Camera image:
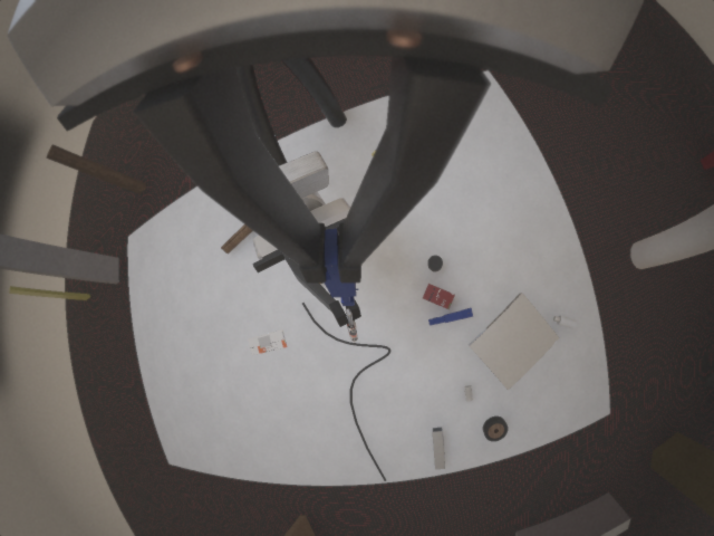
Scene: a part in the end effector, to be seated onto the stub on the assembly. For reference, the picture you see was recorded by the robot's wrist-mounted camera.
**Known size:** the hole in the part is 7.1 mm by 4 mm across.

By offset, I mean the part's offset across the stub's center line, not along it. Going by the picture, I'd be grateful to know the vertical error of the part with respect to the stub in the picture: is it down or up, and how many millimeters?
Up, 3.5 mm

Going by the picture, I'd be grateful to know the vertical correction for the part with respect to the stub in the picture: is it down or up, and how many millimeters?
Down, 3.5 mm

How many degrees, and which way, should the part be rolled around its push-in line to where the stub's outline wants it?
25° counterclockwise.

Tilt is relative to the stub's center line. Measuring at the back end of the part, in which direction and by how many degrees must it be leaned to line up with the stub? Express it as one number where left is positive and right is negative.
-2°

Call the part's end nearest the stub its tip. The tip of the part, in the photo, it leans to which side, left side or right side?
right

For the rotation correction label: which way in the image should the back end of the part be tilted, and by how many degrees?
Right, 2°
